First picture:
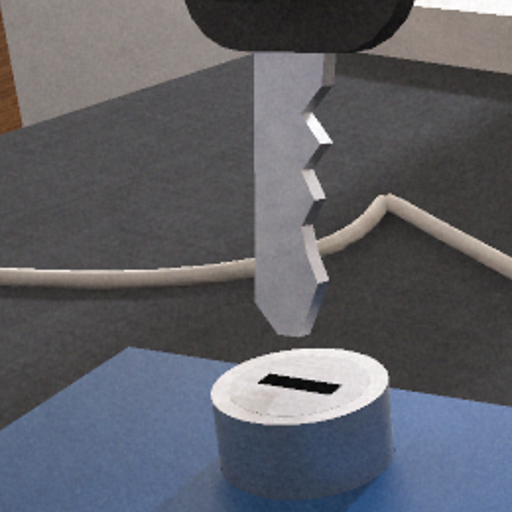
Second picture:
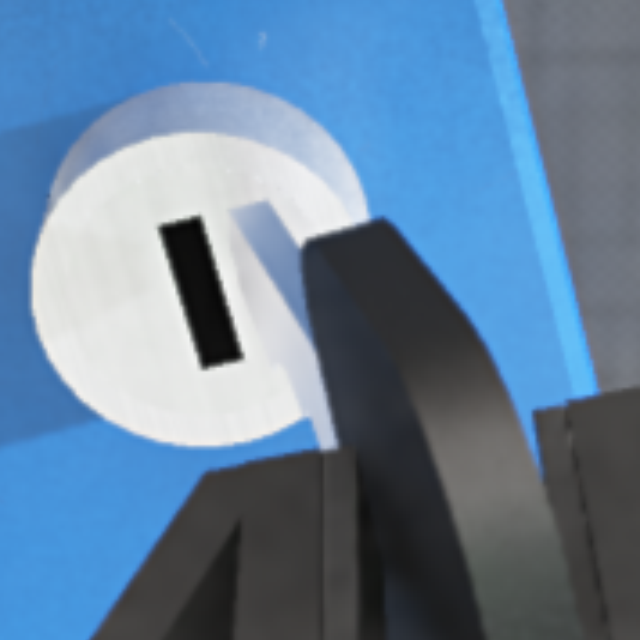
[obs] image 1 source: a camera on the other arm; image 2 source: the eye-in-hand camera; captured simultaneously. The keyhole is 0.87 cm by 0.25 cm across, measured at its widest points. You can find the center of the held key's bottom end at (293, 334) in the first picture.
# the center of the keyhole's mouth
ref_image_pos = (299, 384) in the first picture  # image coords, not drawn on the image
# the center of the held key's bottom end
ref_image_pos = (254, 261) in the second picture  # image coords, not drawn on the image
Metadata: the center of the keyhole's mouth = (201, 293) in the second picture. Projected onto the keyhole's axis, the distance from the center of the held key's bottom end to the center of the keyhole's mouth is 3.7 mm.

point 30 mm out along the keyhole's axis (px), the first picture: (267, 86)
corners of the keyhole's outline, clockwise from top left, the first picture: (256, 383), (269, 373), (343, 385), (330, 395)
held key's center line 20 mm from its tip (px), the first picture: (294, 133)
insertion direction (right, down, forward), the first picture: [0.10, 0.88, 0.47]
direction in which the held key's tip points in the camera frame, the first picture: [-0.01, 0.96, 0.29]
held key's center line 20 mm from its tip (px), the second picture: (339, 400)
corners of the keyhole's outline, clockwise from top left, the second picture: (155, 224), (201, 213), (245, 360), (200, 370)
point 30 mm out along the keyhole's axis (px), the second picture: (173, 568)
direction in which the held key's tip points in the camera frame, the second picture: [-0.21, -0.31, 0.93]
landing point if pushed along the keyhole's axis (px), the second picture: (255, 235)
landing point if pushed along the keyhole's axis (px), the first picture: (297, 366)
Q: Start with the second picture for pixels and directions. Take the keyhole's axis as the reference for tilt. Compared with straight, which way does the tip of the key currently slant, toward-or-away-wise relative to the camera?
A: Away from the camera
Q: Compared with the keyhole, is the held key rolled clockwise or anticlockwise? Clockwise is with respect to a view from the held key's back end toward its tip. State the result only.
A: clockwise
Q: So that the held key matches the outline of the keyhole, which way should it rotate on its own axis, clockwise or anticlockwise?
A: anticlockwise
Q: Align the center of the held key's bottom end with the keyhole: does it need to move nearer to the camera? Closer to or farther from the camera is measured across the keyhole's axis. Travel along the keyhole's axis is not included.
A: no
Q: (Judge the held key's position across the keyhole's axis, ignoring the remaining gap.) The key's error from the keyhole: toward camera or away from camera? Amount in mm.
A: Toward camera, 3.5 mm.
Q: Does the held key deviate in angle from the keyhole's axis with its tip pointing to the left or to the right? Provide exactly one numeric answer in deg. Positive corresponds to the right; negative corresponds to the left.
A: -12
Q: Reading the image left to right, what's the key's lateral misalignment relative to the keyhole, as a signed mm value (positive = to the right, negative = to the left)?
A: +2.6 mm
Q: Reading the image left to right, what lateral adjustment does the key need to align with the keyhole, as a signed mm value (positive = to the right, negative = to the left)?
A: -2.6 mm
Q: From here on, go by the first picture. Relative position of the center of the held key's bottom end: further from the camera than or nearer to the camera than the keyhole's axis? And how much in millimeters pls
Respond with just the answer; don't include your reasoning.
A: 4.4 mm further
